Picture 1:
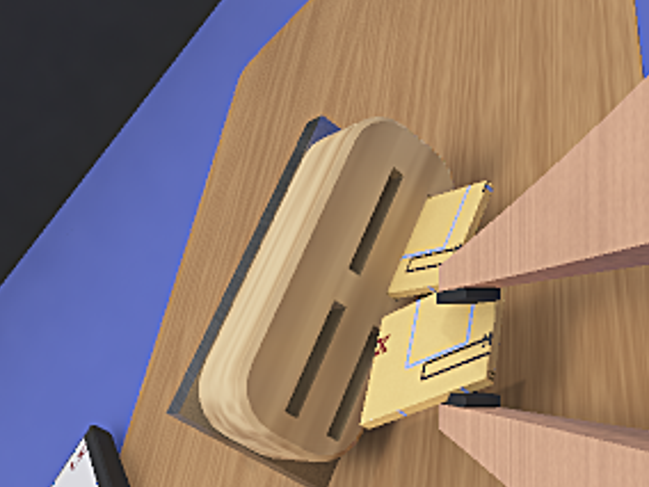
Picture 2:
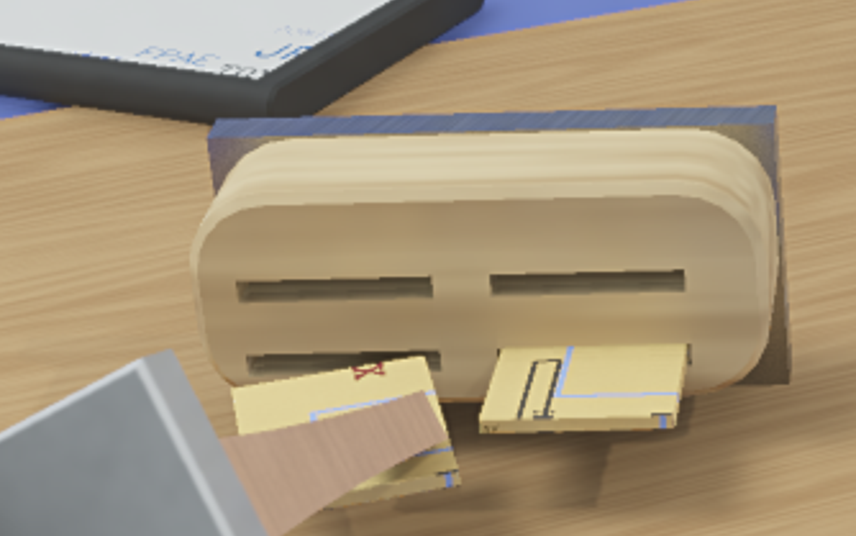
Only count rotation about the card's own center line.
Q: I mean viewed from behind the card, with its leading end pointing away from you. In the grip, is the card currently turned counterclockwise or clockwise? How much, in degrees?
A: 28.7° clockwise
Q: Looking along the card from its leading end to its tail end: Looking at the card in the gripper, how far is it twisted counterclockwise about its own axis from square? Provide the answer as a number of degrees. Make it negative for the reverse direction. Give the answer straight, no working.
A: +28.7
